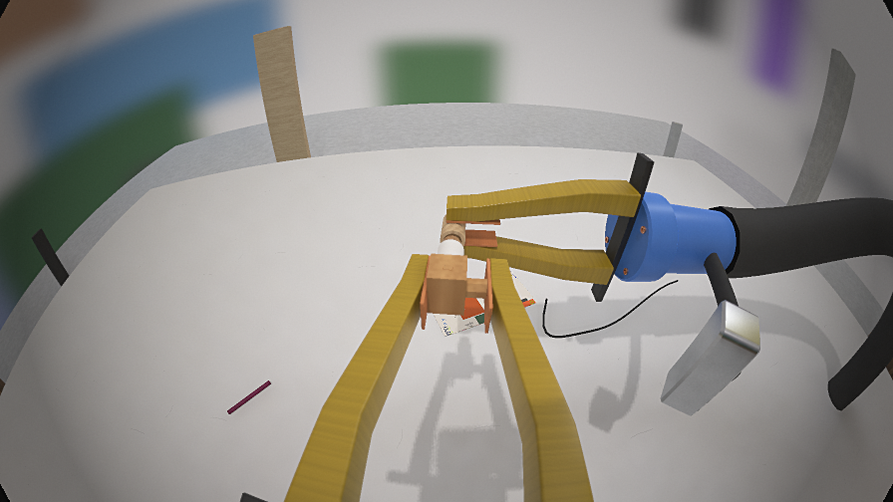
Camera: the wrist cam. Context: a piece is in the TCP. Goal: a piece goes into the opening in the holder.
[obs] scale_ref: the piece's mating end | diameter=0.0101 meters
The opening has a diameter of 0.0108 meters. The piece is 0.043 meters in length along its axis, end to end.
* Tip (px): [451, 242]
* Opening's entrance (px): [452, 241]
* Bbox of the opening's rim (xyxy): [443, 233, 461, 248]
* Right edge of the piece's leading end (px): [460, 243]
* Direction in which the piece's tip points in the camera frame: [0.07, -0.58, 0.81]
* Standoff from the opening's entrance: 10.1 mm
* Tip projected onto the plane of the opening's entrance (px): [452, 232]
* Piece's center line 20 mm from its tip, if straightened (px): [449, 266]
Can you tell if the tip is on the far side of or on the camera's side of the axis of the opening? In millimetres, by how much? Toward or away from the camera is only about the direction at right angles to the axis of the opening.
6.0 mm to the camera's side
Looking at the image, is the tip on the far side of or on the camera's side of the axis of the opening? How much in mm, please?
6.0 mm to the camera's side
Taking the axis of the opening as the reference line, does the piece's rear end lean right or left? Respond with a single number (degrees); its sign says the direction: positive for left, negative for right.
0
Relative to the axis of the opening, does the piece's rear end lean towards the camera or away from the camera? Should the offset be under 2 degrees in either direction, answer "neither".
neither
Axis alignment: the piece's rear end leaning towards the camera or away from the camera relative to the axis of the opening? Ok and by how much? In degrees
1 degree towards
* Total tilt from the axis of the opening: 1 degree
